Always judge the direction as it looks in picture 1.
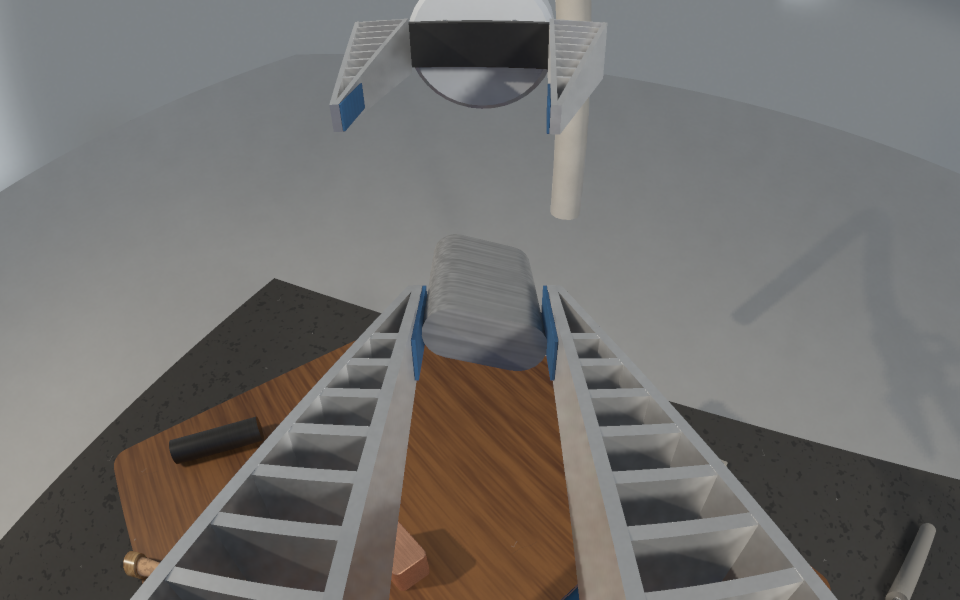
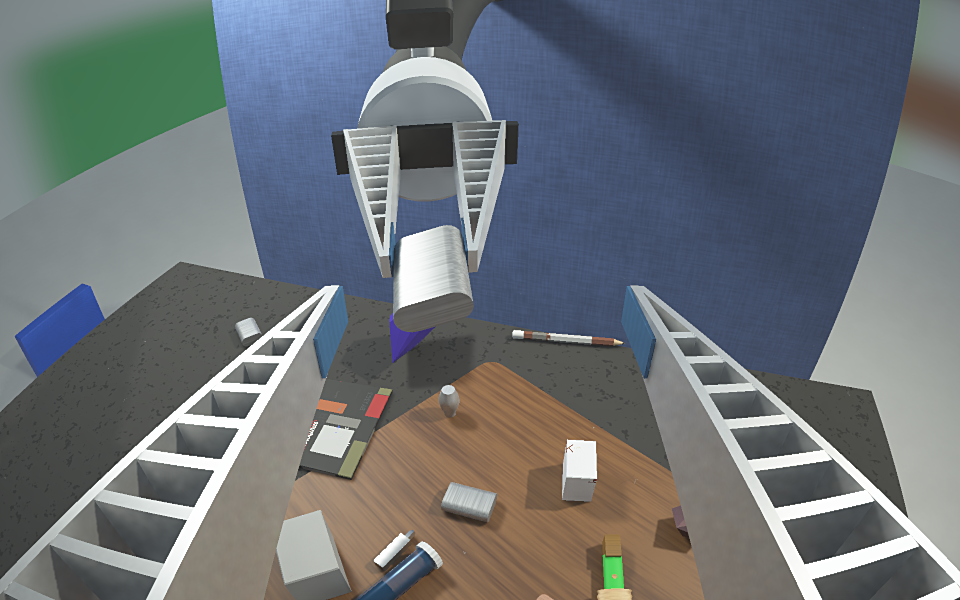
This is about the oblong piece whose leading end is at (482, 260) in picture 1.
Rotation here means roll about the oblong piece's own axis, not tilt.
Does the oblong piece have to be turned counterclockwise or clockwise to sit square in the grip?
Counterclockwise
